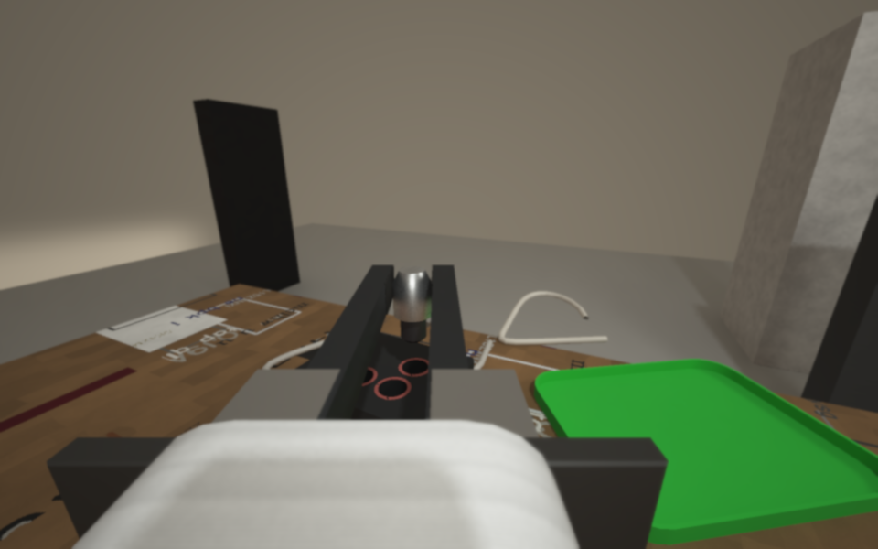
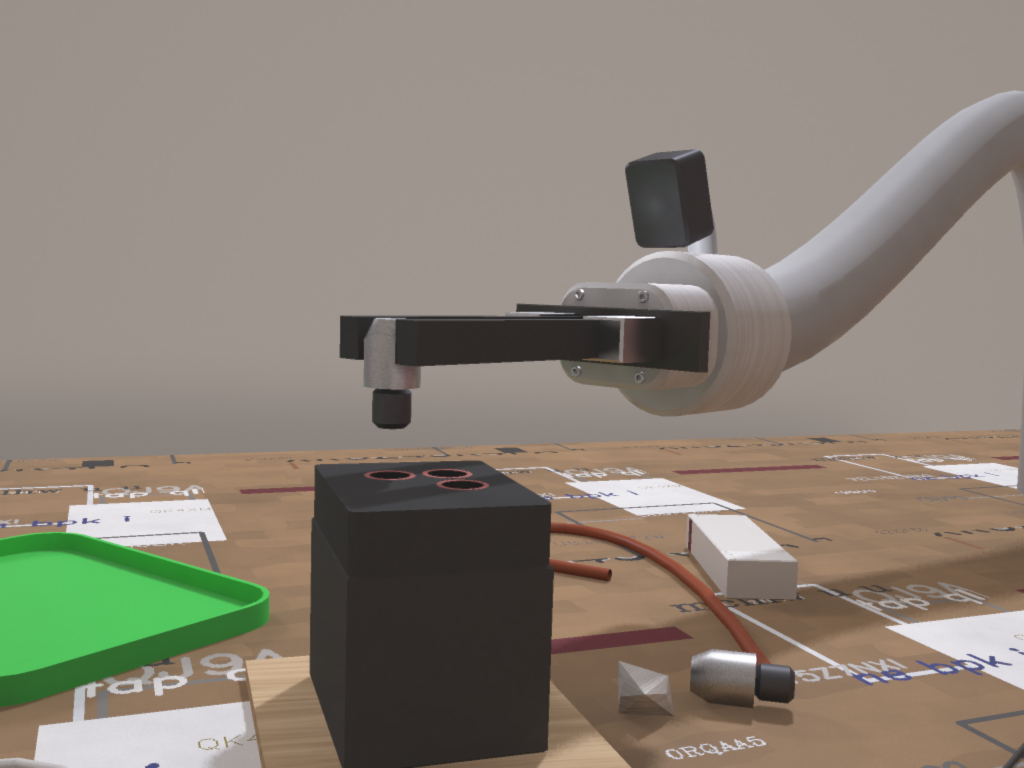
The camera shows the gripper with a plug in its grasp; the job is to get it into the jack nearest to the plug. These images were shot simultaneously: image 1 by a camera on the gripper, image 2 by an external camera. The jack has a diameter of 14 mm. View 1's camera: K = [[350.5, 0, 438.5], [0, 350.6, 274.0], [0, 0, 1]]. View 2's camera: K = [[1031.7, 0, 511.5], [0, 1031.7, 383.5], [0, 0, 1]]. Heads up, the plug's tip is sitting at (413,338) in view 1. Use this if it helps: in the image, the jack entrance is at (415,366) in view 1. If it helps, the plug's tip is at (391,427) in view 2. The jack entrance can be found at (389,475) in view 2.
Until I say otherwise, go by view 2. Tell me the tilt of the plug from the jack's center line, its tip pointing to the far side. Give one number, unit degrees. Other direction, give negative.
0

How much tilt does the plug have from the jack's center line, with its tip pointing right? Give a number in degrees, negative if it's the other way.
0
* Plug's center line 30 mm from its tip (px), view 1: (412,283)
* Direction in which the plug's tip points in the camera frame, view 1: [0.00, 0.95, 0.31]
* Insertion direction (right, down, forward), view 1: [0.00, 0.95, 0.31]
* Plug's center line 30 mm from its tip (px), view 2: (393,339)
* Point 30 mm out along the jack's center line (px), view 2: (391,387)
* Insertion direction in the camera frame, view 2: [-0.03, 1.00, 0.09]
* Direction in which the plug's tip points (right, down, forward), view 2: [-0.03, 1.00, 0.09]
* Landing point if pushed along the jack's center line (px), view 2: (390,475)
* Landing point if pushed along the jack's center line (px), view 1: (414,366)
